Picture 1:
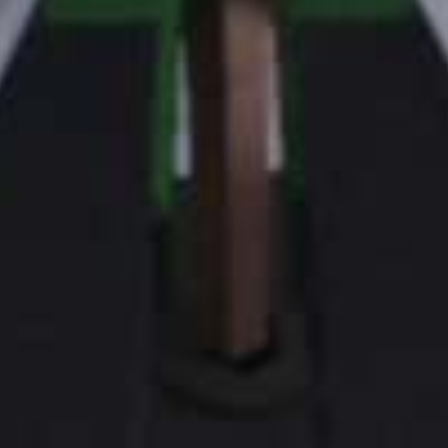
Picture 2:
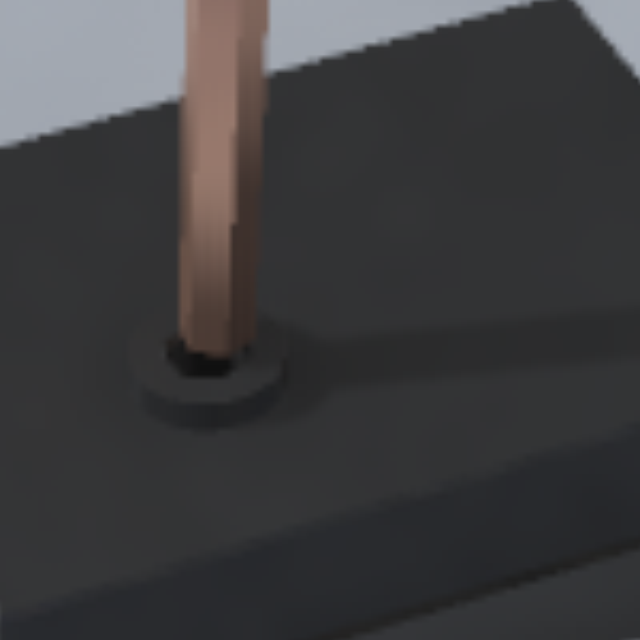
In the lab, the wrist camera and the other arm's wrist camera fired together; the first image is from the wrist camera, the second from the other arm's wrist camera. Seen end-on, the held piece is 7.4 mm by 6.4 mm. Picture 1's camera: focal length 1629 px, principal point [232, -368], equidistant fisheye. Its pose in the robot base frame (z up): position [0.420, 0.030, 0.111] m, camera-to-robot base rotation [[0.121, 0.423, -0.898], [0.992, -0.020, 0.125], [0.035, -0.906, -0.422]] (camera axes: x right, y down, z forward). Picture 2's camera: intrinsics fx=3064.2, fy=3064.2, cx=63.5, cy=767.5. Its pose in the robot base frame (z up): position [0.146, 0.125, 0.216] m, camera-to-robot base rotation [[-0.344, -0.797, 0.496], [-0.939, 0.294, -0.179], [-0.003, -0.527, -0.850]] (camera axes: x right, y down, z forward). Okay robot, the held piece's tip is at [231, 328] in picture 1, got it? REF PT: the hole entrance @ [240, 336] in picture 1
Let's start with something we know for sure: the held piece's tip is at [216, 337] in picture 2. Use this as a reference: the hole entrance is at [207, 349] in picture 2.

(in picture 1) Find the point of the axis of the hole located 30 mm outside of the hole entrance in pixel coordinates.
[262, 154]
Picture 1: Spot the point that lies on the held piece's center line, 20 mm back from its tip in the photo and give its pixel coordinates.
[229, 219]
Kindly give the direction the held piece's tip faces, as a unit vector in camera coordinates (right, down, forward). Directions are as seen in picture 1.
[0.01, 0.80, 0.60]
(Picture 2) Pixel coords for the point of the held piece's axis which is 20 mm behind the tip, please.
[221, 160]
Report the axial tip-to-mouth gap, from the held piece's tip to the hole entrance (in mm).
1.4
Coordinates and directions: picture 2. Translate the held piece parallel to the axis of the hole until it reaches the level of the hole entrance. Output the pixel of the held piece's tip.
[216, 348]
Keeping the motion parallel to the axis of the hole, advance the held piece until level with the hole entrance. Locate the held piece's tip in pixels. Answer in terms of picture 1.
[230, 336]
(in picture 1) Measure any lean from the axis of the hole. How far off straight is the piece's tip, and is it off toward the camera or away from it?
2.5°, away from the camera
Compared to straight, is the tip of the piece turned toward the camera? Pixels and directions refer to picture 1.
No
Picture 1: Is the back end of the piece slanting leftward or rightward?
It slants leftward.
